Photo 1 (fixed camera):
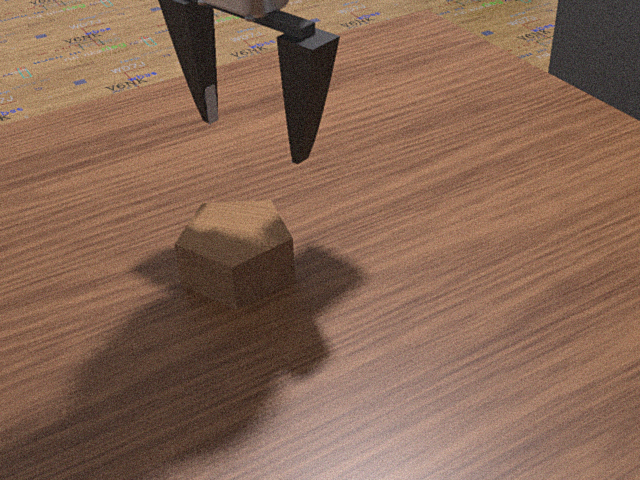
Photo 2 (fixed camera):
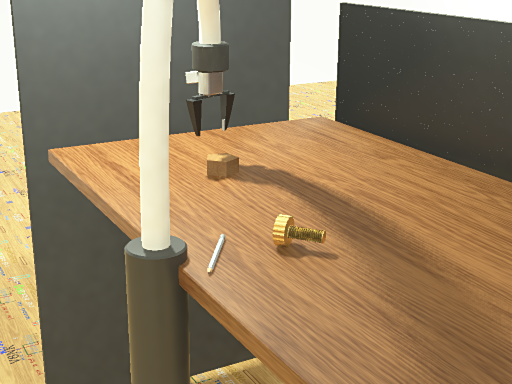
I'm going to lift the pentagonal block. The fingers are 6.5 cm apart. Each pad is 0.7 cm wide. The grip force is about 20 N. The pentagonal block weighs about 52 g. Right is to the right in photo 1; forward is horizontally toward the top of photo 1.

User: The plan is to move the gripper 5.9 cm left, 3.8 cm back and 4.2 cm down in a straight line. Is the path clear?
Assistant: Yes
